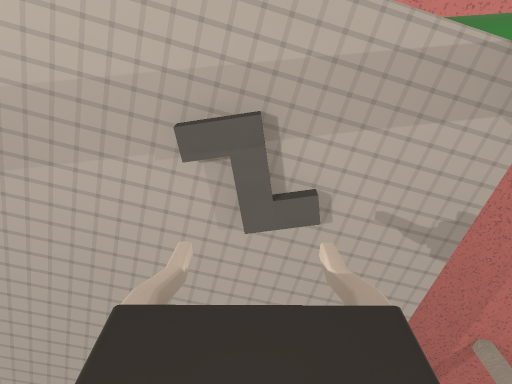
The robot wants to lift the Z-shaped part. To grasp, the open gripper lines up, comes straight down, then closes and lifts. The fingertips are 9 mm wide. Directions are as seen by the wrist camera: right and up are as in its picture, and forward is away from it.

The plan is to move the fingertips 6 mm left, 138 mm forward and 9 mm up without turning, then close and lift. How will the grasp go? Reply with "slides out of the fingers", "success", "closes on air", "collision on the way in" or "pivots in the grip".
collision on the way in

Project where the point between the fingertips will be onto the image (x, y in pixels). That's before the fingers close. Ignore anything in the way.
(249, 213)
